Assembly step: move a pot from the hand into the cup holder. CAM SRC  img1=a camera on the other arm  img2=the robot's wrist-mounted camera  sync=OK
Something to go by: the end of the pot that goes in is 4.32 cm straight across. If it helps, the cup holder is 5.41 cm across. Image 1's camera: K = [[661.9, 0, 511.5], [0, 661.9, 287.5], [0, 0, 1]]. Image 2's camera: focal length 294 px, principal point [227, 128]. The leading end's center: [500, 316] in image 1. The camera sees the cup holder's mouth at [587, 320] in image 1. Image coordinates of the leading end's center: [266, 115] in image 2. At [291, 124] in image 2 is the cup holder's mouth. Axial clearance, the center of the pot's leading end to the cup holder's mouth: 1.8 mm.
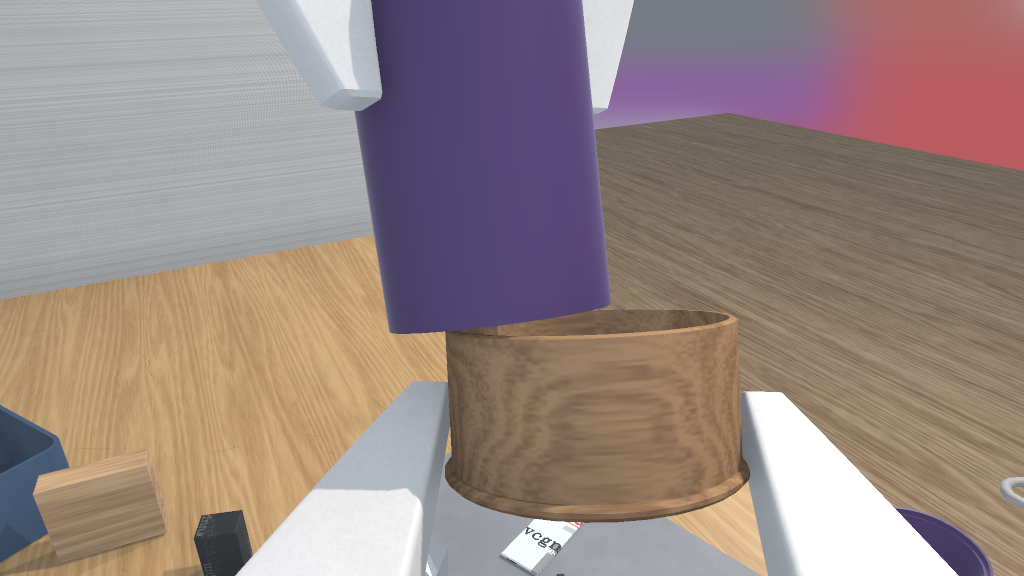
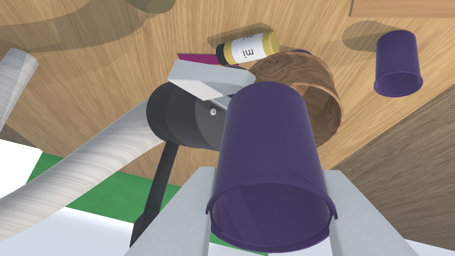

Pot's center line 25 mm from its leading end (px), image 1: [484, 189]
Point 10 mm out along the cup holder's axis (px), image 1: [585, 270]
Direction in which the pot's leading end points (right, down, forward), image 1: [0.13, 0.99, 0.03]
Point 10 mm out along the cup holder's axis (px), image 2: [294, 136]
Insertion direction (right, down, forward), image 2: [0.02, -0.70, 0.72]
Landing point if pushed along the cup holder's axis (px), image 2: [265, 113]
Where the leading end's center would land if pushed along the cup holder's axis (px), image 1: [501, 325]

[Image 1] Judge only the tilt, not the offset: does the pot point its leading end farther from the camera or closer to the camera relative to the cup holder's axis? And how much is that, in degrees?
0°

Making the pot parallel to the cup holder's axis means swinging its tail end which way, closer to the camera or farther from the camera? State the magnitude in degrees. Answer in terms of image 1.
0°

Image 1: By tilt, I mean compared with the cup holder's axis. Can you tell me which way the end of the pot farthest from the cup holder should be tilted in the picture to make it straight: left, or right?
Right

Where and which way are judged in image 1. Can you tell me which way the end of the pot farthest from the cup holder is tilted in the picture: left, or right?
Left

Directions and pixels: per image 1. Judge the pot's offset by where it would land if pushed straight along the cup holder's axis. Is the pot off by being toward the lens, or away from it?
Toward the lens, 3 mm.

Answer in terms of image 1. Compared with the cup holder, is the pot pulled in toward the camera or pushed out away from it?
Pulled in

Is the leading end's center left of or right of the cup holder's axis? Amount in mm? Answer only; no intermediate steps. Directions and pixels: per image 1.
17 mm left

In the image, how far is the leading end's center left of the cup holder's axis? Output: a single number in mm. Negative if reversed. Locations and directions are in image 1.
+17

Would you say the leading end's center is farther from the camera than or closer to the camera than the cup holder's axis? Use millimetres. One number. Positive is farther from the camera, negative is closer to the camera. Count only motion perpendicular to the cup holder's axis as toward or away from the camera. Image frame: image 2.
-11

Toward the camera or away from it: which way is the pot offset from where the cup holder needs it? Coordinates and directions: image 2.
Toward

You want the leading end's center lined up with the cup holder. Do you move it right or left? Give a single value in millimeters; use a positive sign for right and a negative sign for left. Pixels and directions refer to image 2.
+13

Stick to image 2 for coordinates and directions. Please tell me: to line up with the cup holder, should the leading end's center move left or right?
Right
